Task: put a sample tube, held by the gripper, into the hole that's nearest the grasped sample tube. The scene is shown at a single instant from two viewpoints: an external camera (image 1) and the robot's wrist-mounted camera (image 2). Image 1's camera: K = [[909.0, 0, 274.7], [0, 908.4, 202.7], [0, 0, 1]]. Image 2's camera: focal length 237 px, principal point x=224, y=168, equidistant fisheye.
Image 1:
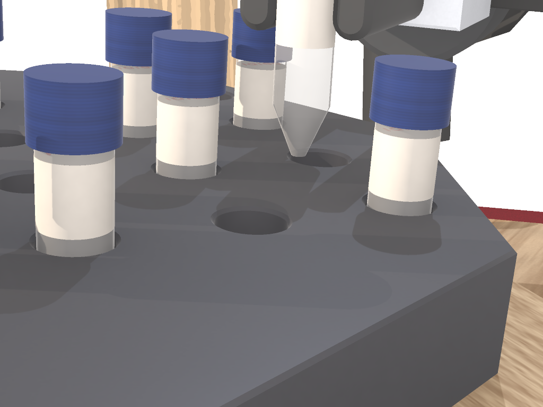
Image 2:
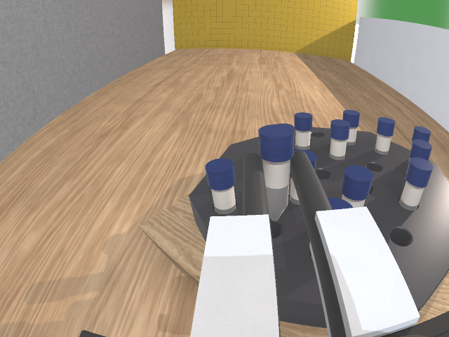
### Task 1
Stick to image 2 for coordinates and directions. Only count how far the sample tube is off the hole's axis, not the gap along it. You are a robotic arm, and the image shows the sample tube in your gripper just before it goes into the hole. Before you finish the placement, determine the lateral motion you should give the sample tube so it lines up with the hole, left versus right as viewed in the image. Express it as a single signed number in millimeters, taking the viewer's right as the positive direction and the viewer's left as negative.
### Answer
-3.0 mm
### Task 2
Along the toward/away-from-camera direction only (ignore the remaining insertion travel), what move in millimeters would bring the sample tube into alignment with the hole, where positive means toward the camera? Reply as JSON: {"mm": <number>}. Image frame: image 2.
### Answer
{"mm": 6.7}
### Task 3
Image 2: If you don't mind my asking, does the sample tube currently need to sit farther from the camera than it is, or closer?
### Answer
closer
